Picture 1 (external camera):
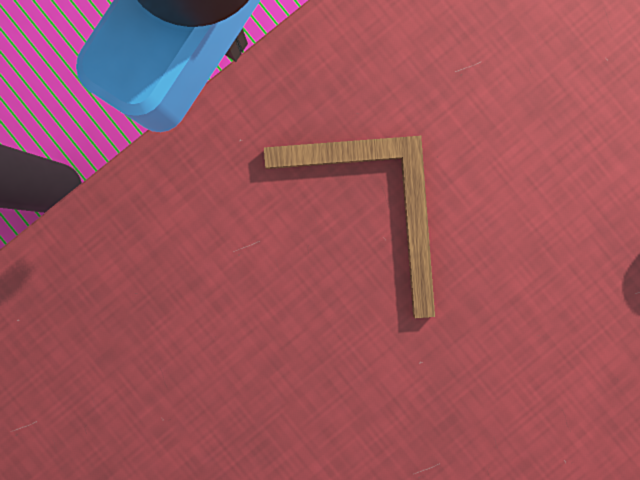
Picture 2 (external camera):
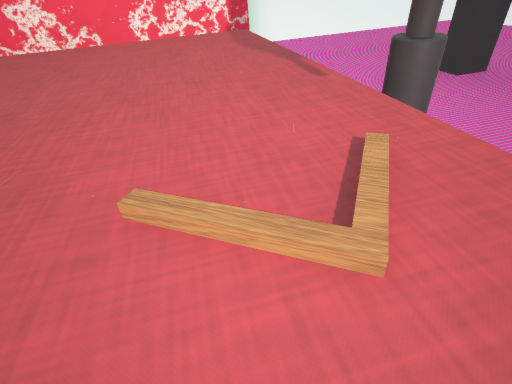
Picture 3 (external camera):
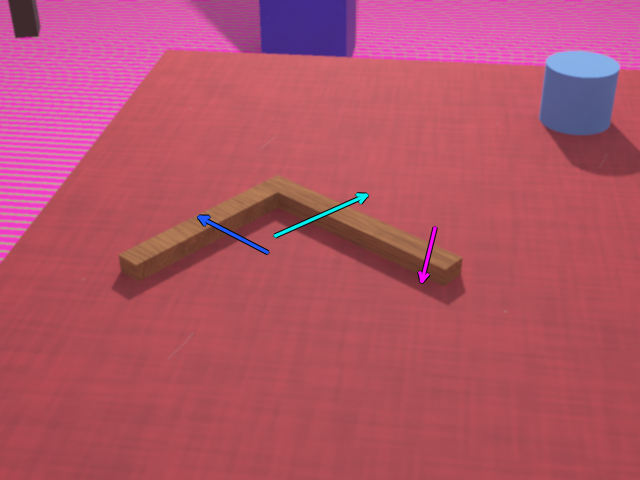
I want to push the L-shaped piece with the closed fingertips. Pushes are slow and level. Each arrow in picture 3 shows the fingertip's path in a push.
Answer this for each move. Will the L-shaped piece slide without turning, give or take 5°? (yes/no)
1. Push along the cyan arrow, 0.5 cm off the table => yes
